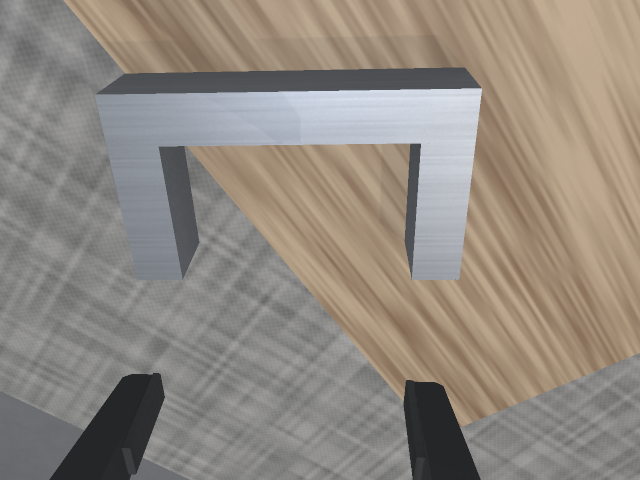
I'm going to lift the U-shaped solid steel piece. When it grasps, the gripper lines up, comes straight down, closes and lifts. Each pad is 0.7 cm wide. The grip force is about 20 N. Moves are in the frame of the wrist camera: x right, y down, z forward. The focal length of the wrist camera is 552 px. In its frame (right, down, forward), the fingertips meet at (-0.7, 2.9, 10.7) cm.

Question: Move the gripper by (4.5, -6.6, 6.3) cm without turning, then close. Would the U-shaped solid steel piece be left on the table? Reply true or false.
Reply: true

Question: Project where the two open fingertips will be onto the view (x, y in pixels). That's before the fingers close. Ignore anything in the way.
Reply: (366, 117) and (519, 119)

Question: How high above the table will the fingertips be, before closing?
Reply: 0.8 cm
